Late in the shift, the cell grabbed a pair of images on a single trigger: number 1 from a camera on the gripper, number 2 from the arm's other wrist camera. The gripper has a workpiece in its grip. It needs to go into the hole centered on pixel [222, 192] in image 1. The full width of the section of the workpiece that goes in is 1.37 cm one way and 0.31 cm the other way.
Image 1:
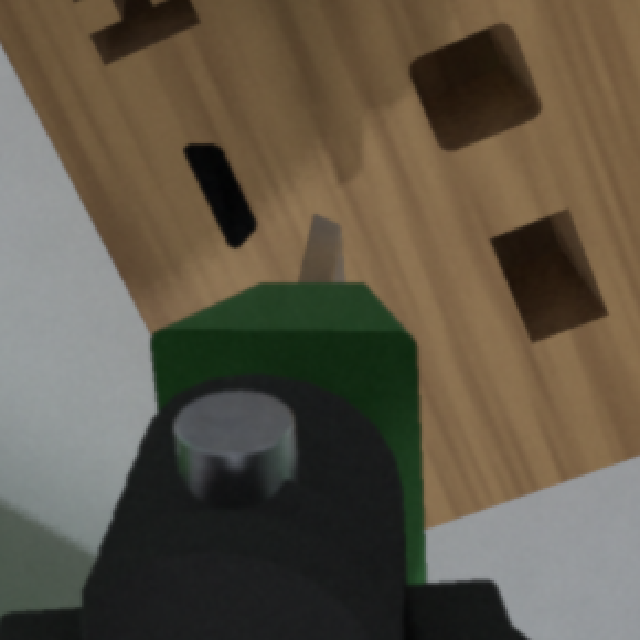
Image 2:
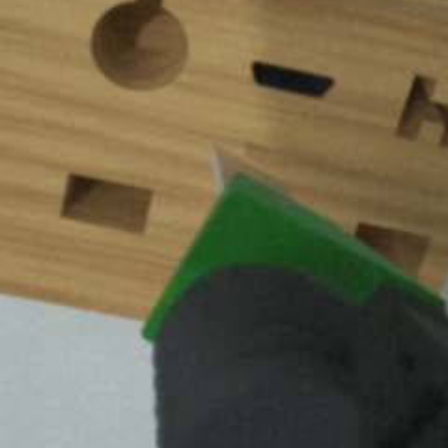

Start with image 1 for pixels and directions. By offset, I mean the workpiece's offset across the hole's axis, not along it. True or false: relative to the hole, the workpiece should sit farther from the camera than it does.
False
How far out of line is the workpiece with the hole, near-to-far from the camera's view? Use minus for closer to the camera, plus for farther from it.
+3.8 mm
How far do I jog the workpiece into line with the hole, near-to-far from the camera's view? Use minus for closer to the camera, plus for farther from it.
-3.8 mm
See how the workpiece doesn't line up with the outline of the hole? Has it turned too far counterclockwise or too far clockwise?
clockwise
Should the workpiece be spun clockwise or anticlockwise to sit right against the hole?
anticlockwise
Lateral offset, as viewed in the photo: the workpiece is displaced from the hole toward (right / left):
Right
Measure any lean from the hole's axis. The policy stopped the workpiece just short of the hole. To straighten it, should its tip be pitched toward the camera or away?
Its tip should be pitched toward the camera.
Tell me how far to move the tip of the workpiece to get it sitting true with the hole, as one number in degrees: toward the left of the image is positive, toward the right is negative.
11°
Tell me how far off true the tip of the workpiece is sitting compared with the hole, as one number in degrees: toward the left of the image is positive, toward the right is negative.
-11°
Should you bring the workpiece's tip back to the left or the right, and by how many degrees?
The left, 11°
